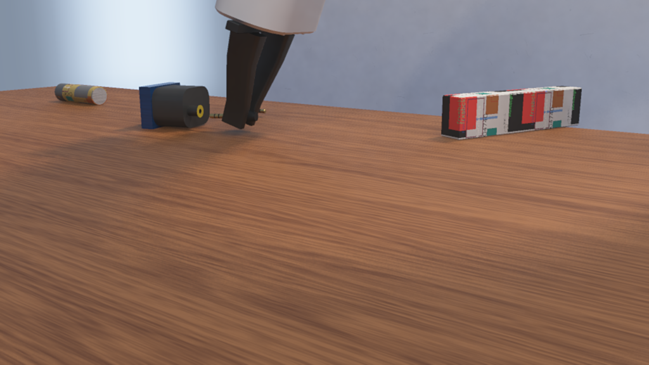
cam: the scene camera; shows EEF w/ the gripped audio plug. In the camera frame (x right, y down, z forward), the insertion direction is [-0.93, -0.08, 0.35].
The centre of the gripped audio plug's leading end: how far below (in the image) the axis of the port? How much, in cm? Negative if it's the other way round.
0.31

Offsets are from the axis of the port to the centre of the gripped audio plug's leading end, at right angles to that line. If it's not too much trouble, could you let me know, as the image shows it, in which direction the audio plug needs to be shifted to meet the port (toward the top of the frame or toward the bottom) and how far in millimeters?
Toward the top of the frame, 3.1 mm

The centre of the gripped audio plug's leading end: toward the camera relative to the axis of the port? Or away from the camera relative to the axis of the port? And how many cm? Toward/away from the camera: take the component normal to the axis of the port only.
Toward, 0.16 cm

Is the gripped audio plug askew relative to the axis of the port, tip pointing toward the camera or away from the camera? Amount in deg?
Away, 1°

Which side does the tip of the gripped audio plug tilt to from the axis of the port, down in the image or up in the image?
Down

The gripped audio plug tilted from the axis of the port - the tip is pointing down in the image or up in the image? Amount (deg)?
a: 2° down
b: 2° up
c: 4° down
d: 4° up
a

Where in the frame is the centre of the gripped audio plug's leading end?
[210, 115]

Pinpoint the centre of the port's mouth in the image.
[200, 111]

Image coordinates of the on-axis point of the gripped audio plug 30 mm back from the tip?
[245, 116]

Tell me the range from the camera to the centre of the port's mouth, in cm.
51.0 cm

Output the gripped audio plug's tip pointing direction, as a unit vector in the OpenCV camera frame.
[-0.93, -0.05, 0.37]

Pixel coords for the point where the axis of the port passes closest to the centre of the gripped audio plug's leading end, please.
[211, 111]

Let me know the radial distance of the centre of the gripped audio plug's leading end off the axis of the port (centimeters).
0.35 cm

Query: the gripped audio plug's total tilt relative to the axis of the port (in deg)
2°
